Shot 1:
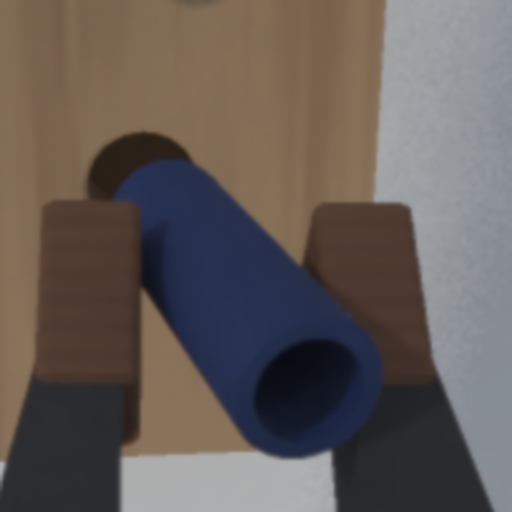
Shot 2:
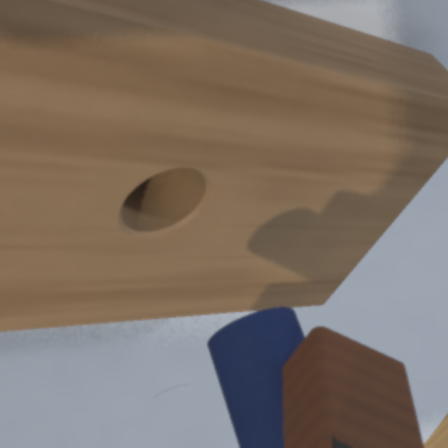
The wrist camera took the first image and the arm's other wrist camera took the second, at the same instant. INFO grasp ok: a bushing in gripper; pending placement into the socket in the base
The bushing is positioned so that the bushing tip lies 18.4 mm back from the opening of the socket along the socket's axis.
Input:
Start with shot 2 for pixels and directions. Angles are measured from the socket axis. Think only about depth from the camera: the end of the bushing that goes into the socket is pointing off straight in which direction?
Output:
Toward the camera

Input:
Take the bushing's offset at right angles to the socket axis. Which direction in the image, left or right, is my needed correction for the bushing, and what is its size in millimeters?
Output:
Left, 1.8 mm

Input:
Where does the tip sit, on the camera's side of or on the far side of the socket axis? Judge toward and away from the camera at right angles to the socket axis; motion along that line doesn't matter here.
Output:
far side

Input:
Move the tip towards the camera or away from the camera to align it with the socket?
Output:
towards

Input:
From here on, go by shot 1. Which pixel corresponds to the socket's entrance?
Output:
(143, 187)

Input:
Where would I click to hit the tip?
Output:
(167, 216)

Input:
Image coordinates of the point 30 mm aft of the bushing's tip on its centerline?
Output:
(298, 377)

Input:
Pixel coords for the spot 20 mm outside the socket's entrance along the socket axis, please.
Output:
(160, 261)

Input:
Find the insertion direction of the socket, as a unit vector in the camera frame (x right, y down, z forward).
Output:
[-0.07, -0.36, 0.93]

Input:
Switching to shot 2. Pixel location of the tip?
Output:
(251, 329)

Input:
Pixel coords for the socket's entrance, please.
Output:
(166, 203)

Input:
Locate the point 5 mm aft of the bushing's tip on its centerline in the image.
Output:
(267, 373)

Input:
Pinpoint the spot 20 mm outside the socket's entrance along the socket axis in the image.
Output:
(238, 340)

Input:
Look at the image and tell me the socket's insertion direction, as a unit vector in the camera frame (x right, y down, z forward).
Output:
[-0.46, -0.65, 0.60]

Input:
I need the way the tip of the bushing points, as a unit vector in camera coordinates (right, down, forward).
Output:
[-0.34, -0.78, 0.53]

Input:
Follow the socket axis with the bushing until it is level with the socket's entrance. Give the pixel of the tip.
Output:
(185, 208)

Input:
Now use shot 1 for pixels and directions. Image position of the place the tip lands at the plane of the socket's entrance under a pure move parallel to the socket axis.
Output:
(149, 153)

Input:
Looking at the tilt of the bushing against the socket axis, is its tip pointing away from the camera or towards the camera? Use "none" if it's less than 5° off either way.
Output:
none

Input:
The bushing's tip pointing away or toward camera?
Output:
toward
